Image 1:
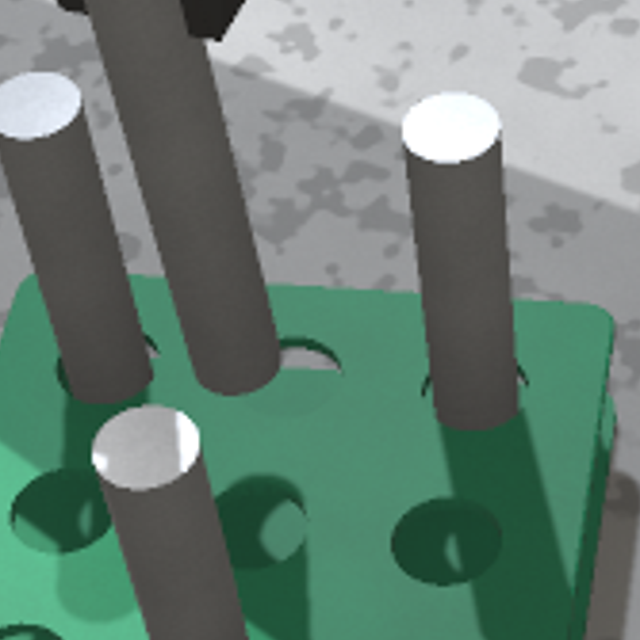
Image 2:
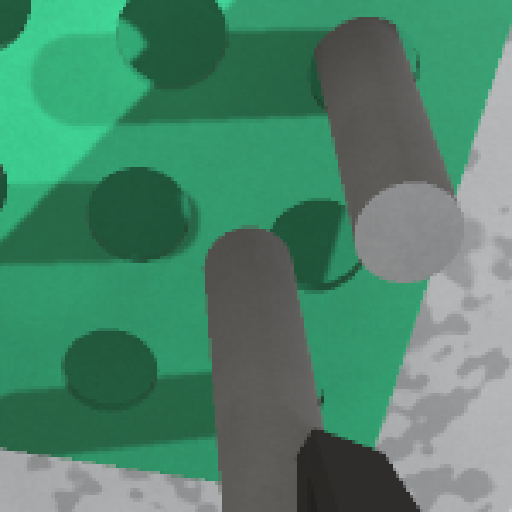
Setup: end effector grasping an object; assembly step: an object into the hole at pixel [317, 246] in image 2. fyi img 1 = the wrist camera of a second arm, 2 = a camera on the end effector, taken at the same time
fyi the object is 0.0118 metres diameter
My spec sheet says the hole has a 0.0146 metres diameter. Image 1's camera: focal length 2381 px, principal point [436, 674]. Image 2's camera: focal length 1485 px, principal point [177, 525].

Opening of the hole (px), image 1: [289, 376]
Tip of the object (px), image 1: [237, 361]
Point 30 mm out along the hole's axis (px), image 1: [259, 222]
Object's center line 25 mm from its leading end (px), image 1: [200, 223]
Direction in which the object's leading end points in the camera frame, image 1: [0.11, 0.57, 0.82]
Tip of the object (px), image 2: [247, 268]
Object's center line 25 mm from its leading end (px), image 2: [260, 358]
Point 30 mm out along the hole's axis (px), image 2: [334, 353]
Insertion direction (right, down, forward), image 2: [0.00, -0.60, 0.80]
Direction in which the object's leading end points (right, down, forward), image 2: [-0.02, -0.57, 0.82]
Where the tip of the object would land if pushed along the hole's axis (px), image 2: [243, 216]
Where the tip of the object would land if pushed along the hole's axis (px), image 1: [254, 438]
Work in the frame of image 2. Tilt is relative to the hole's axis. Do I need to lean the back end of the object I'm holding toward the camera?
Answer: No.
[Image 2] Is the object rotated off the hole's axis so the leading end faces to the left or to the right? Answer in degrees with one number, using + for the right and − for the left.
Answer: -1
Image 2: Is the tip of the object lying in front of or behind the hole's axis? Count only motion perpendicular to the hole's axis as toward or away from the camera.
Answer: In front
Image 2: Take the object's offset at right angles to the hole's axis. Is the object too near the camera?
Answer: Yes
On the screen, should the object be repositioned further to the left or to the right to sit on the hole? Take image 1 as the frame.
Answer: It should be repositioned further to the right.
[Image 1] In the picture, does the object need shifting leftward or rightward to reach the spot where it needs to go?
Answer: It needs shifting rightward.
